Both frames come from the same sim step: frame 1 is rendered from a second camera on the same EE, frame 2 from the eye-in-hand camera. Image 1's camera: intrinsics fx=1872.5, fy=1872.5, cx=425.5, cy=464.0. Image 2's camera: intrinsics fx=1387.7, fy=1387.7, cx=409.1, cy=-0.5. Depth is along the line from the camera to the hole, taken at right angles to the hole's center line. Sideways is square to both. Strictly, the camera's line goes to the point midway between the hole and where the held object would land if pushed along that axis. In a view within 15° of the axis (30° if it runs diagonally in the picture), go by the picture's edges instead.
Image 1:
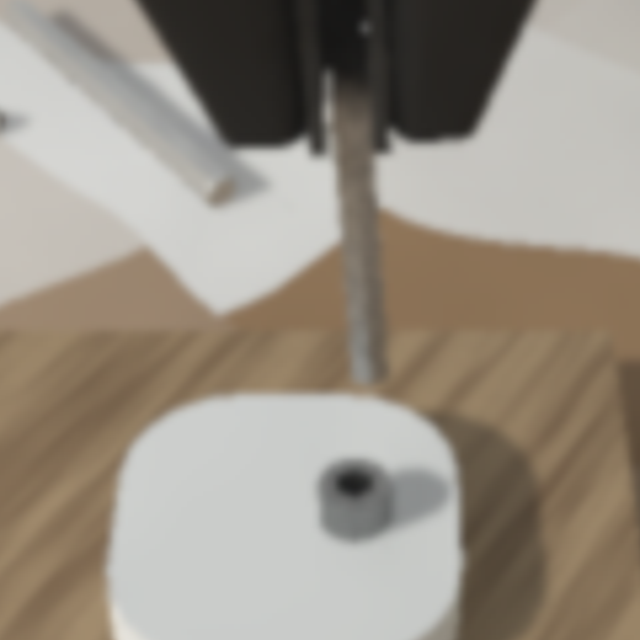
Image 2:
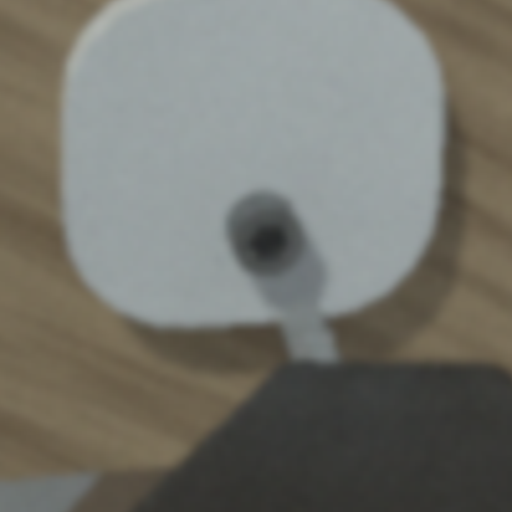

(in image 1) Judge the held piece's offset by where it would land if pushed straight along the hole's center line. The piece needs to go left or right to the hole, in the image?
Left
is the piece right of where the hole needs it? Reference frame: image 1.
yes
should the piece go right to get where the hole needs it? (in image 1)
no
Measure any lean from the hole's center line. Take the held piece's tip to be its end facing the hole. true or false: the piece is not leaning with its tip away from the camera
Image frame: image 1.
false
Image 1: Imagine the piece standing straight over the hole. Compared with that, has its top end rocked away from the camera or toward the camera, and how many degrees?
Toward the camera, 3.3 degrees.
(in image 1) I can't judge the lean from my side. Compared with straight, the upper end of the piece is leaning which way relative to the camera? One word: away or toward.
toward
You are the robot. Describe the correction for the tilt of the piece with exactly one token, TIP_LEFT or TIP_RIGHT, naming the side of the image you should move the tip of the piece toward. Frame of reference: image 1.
TIP_LEFT
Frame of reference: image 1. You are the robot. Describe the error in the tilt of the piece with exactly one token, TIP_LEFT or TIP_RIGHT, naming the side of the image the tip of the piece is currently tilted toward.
TIP_RIGHT
